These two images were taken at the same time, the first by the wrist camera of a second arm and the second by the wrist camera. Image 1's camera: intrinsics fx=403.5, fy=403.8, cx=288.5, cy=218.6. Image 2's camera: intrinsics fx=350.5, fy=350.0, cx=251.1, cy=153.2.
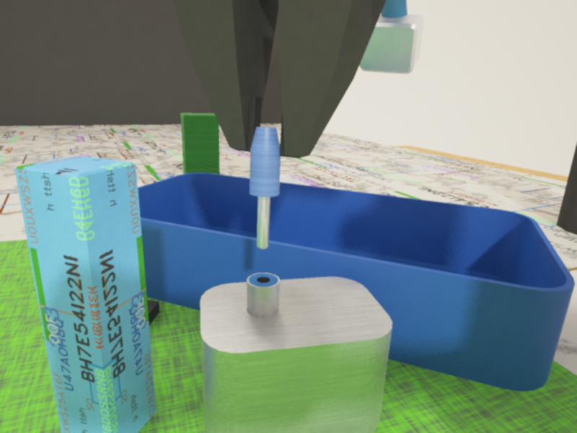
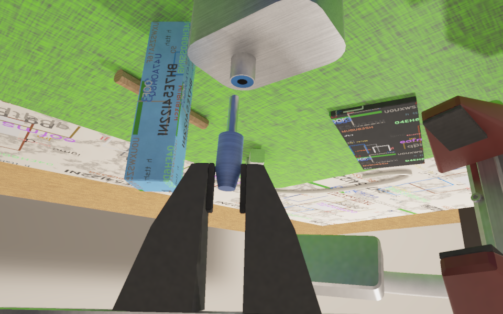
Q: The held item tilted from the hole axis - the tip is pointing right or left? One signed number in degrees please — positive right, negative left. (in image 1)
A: -1
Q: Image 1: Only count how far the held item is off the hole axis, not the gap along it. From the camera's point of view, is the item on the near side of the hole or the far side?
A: The far side.
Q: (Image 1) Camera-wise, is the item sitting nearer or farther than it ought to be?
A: farther
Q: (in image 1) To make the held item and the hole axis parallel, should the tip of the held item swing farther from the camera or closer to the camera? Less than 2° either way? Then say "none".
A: farther
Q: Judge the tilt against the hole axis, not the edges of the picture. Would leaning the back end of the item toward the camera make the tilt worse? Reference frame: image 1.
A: No
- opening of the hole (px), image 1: (263, 279)
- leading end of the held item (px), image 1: (262, 247)
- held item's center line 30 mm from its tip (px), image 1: (265, 155)
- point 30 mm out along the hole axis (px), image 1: (265, 190)
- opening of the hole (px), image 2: (242, 81)
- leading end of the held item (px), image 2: (234, 96)
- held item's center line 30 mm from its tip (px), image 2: (228, 166)
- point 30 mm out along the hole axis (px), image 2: (238, 148)
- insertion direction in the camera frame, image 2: [0.04, -0.93, 0.35]
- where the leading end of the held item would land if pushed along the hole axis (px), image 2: (236, 76)
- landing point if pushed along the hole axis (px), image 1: (262, 273)
